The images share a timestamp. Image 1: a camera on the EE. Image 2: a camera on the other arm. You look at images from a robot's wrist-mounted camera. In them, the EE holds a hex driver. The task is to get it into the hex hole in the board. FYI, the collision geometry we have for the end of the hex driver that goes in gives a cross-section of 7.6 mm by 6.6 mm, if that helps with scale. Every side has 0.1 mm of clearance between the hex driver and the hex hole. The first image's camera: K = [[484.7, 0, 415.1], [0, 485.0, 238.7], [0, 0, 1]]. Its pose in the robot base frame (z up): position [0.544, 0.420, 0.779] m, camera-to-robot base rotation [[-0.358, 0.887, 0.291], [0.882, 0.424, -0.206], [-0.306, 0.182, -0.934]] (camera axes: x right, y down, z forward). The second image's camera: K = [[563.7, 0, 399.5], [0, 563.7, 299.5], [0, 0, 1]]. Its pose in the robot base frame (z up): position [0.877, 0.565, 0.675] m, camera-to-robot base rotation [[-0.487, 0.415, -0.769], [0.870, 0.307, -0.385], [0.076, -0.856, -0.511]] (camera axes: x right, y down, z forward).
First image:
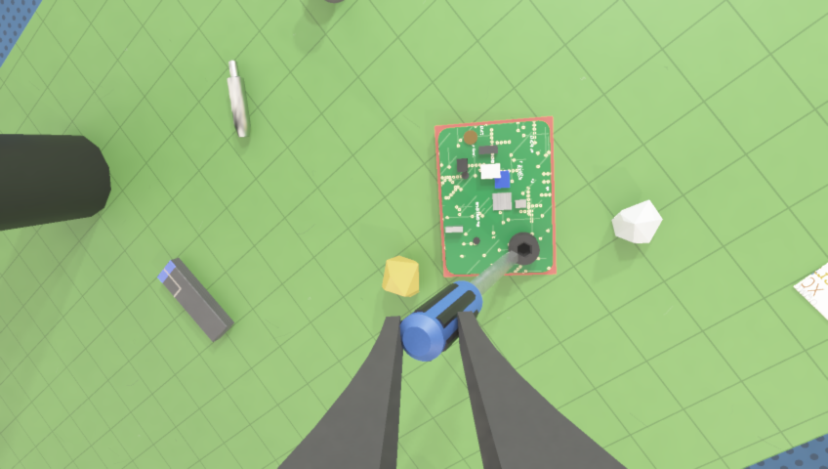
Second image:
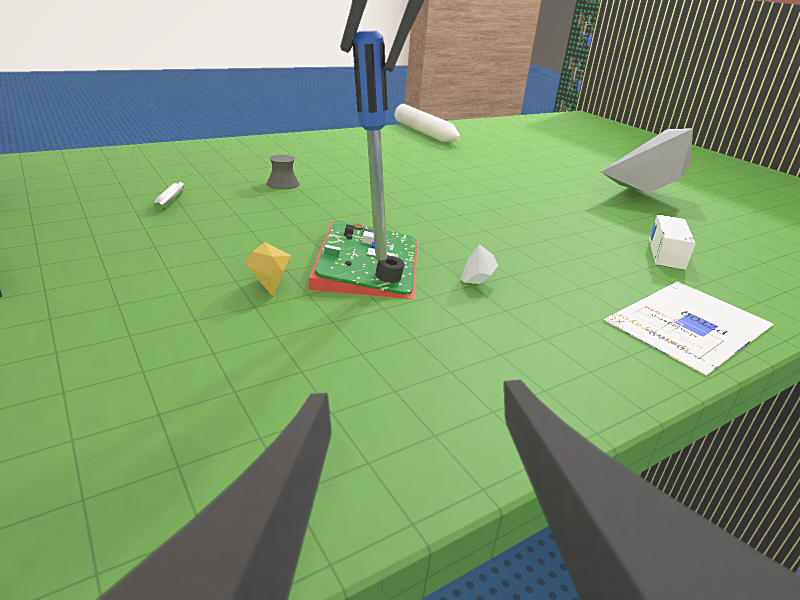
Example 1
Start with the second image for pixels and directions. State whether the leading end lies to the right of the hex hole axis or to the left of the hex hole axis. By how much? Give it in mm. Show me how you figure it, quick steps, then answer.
Leading end at (381, 258), hex hole at (391, 261)
Gap along the axis ≈ 2.3 mm
Pushed straight in, it lands at (380, 261)
Its miss has a component of 10.5 px to the left
Scale that way ≈ 1.64 px/mm
Offset = 10.5 / 1.64 = 6.4 mm
=> 6.4 mm left
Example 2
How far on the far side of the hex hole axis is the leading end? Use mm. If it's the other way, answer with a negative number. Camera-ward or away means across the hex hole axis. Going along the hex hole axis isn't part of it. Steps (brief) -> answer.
Leading end at (381, 258), hex hole at (391, 261)
Gap along the axis ≈ 2.3 mm
Pushed straight in, it lands at (380, 261)
Its miss has a component of 2.5 px nearer to the camera
Scale that way ≈ 0.75 px/mm
Offset = 2.5 / 0.75 = 3.3 mm
=> -3.3
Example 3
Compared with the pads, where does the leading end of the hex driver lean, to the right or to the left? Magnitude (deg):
24 degrees right
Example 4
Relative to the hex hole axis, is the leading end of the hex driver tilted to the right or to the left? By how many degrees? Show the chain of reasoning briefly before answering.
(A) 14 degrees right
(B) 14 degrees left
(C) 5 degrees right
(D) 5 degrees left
Leading end at (381, 258)
50 mm back along its center line: (376, 177)
If it were straight, that would be at (398, 180)
The difference has a component of 22.0 px to the left
At about 1.79 px/mm, that's 22.0 / 1.79 = 12.3 mm
Its tail end leans asin(12.3 / 50) = 14° that way, so its leading end points to the right
=> A
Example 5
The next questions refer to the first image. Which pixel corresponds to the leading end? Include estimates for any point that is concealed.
(512, 257)
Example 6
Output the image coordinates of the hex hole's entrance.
(524, 250)
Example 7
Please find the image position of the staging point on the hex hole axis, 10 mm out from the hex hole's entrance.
(524, 254)
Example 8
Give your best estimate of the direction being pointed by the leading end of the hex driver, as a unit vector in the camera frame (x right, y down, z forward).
[0.41, -0.18, 0.89]
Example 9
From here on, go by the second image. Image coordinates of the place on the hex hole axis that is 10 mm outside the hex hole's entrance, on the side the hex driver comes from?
(394, 247)
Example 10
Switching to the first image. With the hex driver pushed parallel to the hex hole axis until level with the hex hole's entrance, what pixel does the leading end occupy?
(511, 256)
